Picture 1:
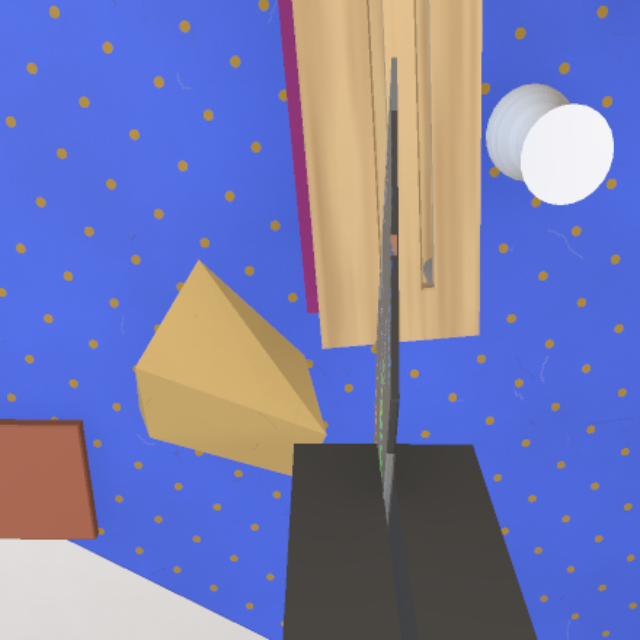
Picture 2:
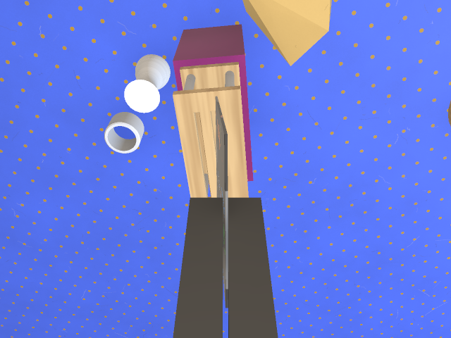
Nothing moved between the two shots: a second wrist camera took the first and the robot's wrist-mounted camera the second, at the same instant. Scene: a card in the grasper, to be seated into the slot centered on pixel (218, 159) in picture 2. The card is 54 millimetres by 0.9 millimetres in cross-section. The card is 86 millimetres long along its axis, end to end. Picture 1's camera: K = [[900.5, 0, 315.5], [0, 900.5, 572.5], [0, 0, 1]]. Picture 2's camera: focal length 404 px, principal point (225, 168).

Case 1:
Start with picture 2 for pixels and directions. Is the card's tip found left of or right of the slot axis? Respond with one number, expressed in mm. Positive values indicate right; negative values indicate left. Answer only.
-0.8

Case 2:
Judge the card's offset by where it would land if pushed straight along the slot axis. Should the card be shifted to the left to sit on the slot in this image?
No

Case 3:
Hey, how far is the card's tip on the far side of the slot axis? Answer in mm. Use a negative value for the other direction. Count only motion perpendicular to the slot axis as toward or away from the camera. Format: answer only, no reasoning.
-11.5

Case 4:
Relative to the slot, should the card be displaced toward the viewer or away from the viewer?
Away from the viewer

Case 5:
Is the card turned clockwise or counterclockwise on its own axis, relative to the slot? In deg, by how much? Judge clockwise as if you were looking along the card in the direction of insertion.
5° clockwise

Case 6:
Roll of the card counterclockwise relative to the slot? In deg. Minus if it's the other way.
-5

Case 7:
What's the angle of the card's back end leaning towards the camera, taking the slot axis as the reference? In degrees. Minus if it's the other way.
17

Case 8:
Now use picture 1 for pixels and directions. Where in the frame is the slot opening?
(382, 140)

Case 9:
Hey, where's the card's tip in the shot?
(385, 219)

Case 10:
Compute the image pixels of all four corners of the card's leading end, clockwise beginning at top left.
(391, 66), (396, 66), (380, 339), (376, 339)

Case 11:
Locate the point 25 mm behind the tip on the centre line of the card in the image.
(384, 296)

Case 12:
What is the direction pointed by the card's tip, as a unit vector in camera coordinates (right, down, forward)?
[0.06, -0.76, 0.65]

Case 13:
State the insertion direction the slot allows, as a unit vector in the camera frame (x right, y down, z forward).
[0.00, -0.54, 0.84]

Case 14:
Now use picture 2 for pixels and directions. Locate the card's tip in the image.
(217, 152)

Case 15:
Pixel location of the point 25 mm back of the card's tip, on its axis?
(218, 166)

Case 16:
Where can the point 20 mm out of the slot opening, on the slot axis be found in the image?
(217, 181)

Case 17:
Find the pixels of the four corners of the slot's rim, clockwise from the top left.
(210, 111), (215, 111), (225, 200), (221, 200)

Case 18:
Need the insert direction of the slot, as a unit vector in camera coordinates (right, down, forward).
[0.01, -0.55, 0.83]

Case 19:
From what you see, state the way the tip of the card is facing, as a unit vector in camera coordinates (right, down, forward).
[-0.05, -0.29, 0.96]

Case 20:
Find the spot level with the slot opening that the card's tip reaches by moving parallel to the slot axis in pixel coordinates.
(217, 140)

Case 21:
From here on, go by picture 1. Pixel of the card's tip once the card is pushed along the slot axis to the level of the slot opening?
(381, 206)
